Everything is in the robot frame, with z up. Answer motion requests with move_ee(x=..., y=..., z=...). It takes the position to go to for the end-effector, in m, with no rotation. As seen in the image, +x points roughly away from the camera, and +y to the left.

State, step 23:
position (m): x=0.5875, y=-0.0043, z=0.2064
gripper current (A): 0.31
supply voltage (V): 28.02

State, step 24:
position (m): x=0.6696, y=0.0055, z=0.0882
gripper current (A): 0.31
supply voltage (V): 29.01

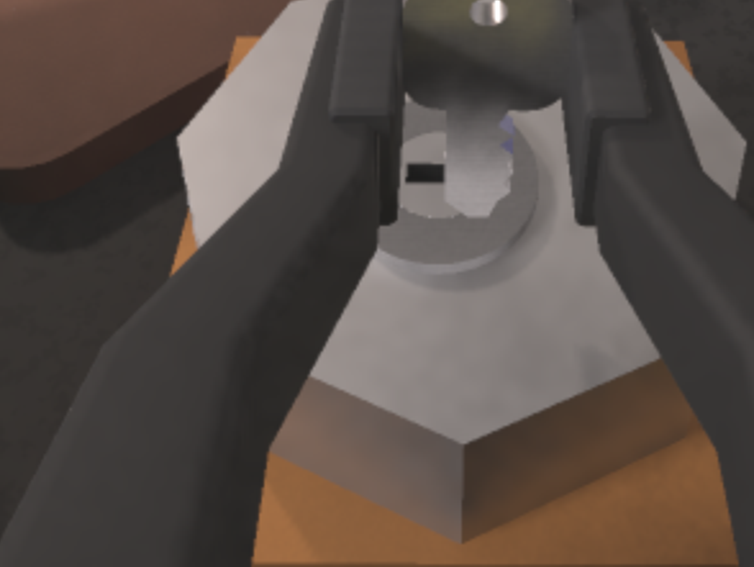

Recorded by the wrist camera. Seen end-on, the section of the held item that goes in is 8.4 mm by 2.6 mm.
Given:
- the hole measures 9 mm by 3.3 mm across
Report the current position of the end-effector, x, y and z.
x=0.6696, y=0.0055, z=0.0882
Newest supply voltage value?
29.01 V
